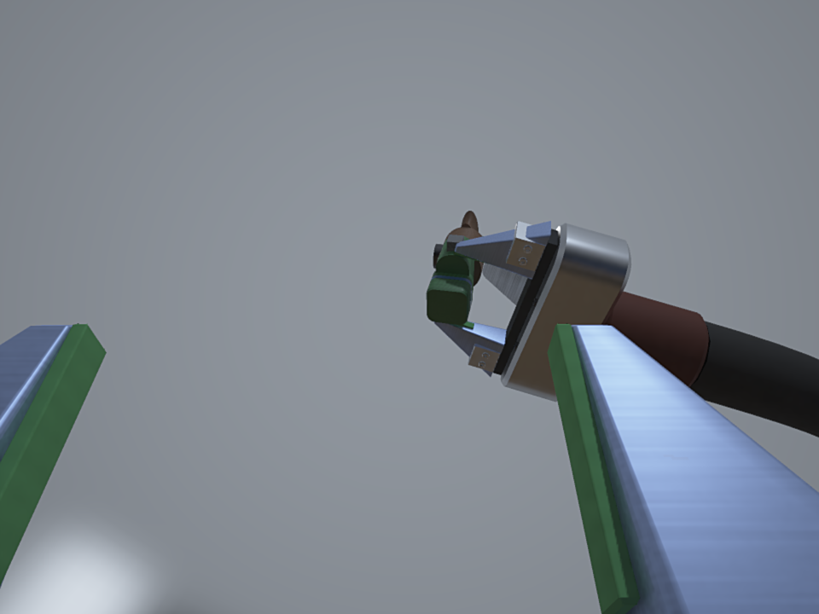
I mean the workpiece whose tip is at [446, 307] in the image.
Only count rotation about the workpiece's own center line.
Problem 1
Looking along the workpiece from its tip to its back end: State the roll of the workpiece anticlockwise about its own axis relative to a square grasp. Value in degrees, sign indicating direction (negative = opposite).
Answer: 13

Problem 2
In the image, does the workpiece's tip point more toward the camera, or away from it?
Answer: Toward
